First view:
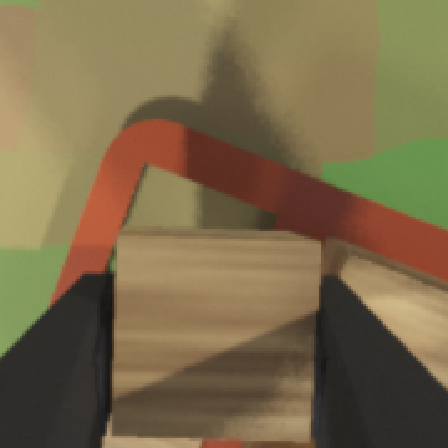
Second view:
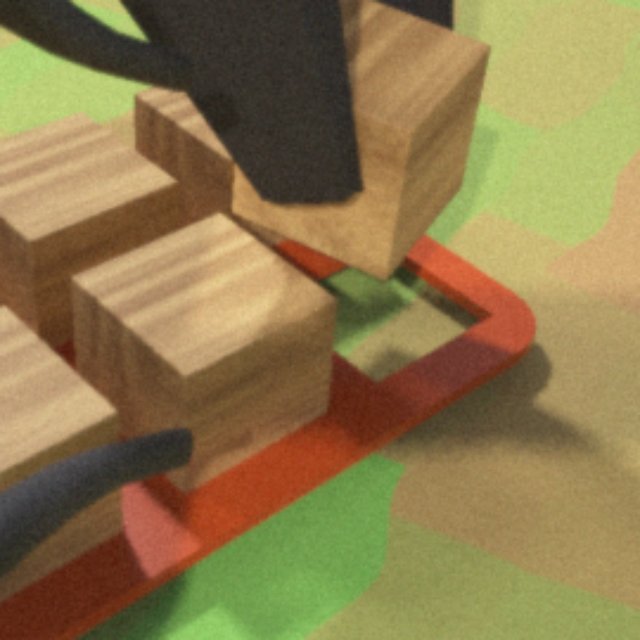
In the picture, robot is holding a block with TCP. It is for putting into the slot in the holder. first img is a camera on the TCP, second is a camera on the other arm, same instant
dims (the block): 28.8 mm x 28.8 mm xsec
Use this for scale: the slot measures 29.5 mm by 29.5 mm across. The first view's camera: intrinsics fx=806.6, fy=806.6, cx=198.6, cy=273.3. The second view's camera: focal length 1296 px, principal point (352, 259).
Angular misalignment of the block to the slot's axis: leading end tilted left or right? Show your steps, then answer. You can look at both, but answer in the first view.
Leading end at (203, 309)
20 mm back along its center line: (210, 328)
If it were straight, that would be at (201, 337)
The difference has a component of 8.9 px right
At about 6.53 px/mm, that's 8.9 / 6.53 = 1.4 mm
Its back end leans asin(1.4 / 20) = 4° that way, so its leading end points left
Answer: left
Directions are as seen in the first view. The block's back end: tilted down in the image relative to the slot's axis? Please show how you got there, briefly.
Leading end at (203, 309)
20 mm back along its center line: (210, 328)
If it were straight, that would be at (201, 337)
The difference has a component of 8.5 px up in the image
At about 6.35 px/mm, that's 8.5 / 6.35 = 1.3 mm
Its back end leans asin(1.3 / 20) = 4° that way, so its leading end points down in the image
Answer: no
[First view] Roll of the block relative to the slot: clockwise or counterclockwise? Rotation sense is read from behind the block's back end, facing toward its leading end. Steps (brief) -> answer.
Across its leading end, its midline runs from (122, 307) to (283, 312)
Matched to the slot, that would run from (127, 281) to (278, 337)
So it's rolled about 19° counterclockwise
Answer: counterclockwise
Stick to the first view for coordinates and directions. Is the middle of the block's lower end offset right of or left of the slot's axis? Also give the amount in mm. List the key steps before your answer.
Leading end at (203, 309), slot at (186, 256)
Gap along the axis ≈ 22.8 mm
Pushed straight in, it lands at (204, 286)
Its miss has a component of 18.2 px right
Scale that way ≈ 4.88 px/mm
Offset = 18.2 / 4.88 = 3.7 mm
Answer: right, 3.7 mm
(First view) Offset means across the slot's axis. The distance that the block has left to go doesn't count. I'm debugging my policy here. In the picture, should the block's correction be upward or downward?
Upward
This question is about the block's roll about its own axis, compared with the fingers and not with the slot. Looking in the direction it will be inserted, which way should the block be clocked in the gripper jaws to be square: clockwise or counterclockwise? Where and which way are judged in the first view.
Counterclockwise
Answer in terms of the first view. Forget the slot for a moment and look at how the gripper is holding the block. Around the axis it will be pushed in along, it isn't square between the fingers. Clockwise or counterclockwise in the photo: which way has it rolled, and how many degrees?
clockwise, 2 degrees
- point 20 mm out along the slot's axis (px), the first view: (182, 273)
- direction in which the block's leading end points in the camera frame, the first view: [-0.05, -0.10, 0.99]
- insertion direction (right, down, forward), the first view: [0.02, -0.17, 0.99]
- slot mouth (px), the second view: (379, 305)
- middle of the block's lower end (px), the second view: (349, 200)
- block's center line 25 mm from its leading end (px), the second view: (366, 78)
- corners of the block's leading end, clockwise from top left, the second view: (232, 212), (318, 129), (461, 189), (385, 281)
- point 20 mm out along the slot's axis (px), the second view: (389, 214)
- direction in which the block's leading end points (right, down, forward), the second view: [-0.11, 0.74, 0.66]
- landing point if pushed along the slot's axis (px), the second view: (339, 305)
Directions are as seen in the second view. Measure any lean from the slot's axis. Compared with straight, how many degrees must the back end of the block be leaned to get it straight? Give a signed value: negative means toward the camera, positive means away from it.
+5°
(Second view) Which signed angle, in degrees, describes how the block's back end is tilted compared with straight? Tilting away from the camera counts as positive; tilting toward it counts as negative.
-5°
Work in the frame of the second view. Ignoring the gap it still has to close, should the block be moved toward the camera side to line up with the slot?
No
